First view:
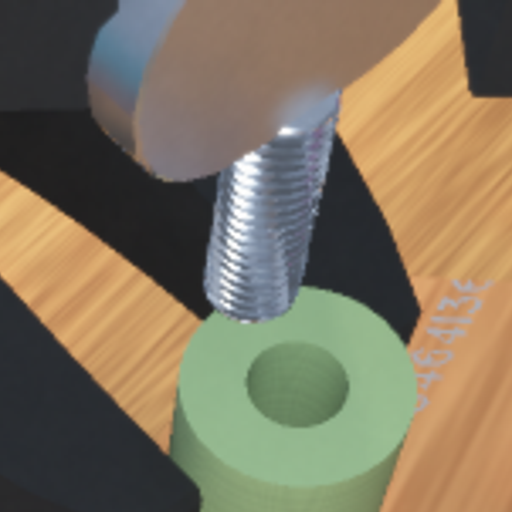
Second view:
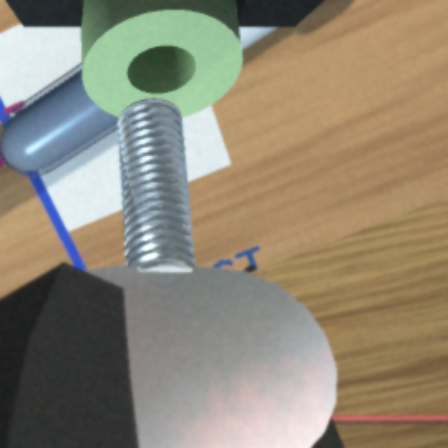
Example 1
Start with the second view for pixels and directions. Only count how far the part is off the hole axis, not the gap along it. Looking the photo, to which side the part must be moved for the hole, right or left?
Right

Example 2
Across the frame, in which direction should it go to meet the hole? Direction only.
right

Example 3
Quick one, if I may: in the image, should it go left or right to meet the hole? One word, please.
right

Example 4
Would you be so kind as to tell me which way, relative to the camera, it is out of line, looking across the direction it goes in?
Toward the camera

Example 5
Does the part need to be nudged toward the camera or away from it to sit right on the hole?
Away from it
